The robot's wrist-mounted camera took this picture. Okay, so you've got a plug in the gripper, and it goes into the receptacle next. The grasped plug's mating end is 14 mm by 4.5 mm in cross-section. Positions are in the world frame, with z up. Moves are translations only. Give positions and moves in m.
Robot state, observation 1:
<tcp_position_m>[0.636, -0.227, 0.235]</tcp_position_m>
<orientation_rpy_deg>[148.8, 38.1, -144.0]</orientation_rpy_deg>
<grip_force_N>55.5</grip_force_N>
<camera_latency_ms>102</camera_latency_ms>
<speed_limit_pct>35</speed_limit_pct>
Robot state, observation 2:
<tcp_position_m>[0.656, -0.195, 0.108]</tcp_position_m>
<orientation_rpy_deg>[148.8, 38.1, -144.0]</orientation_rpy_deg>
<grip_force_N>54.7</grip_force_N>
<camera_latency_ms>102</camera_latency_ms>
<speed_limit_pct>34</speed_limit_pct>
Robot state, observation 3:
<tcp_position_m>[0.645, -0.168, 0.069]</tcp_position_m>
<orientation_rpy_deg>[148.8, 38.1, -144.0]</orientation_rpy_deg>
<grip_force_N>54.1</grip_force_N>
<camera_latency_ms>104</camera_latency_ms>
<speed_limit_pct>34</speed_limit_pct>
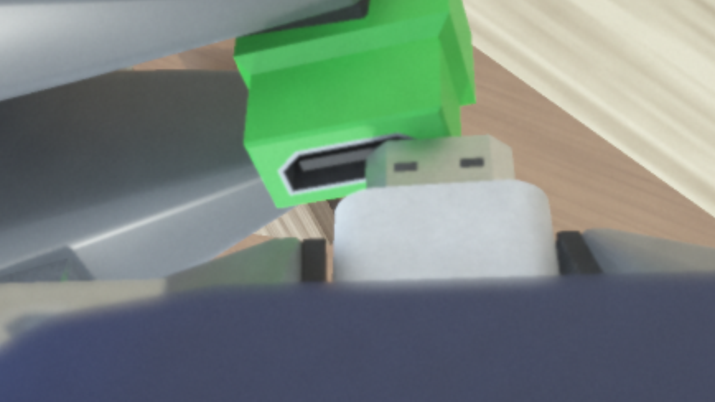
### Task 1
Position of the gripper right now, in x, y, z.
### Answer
[0.645, -0.168, 0.069]
